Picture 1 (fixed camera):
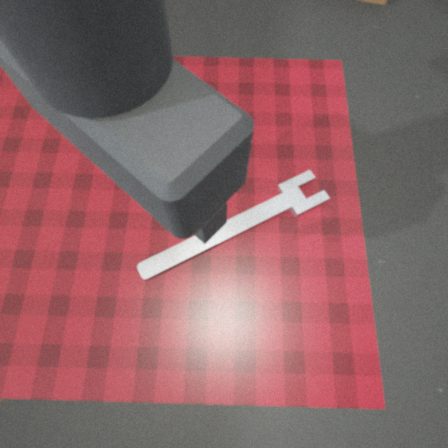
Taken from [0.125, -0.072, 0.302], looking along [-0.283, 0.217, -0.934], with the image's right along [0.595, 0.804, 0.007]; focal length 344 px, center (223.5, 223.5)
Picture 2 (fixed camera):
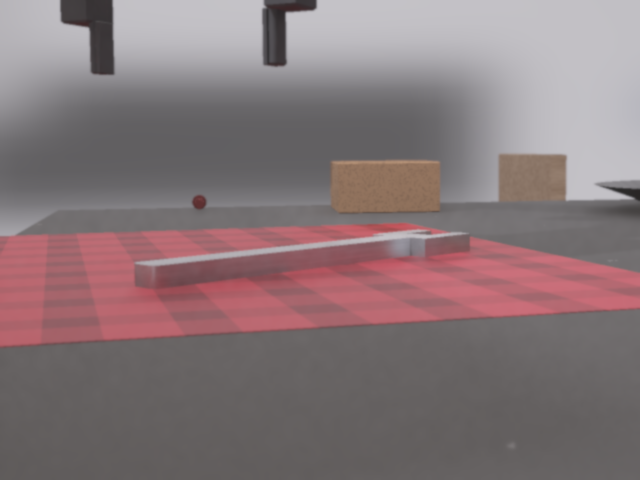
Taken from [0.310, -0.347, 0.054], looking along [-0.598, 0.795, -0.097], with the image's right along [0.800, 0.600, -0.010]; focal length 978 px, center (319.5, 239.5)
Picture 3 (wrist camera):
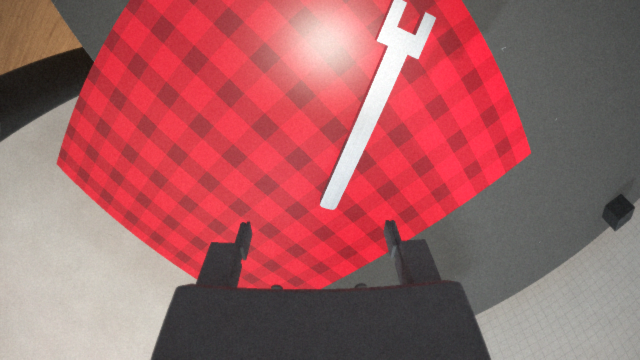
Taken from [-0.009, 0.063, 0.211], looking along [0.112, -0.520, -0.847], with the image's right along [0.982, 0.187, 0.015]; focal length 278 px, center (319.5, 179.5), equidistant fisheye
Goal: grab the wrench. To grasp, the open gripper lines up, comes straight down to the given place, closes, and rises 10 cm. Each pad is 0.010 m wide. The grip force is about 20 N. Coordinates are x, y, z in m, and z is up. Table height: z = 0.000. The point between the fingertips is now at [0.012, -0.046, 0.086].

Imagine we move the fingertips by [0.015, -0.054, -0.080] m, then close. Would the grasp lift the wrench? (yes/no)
no
